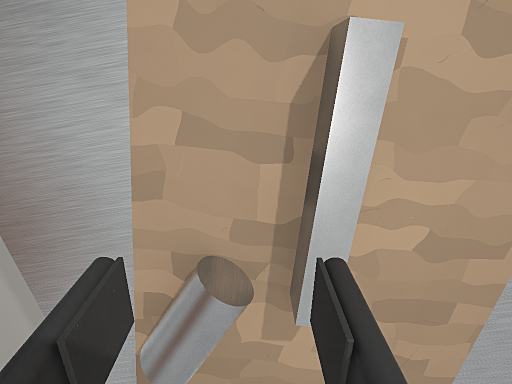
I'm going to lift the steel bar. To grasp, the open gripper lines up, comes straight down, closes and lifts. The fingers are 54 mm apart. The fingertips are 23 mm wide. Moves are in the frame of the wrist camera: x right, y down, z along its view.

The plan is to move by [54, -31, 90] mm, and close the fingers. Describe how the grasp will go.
It's held firmly, and lifts cleanly.

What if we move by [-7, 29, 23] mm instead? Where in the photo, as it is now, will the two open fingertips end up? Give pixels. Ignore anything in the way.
[136, 346] and [281, 346]

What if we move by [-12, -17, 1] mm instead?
[89, 230] and [270, 231]

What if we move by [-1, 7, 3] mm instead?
[130, 310] and [307, 310]

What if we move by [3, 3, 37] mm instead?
[174, 267] and [303, 267]

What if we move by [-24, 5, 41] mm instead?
[114, 270] and [240, 270]

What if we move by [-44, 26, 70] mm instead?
[103, 295] and [205, 295]
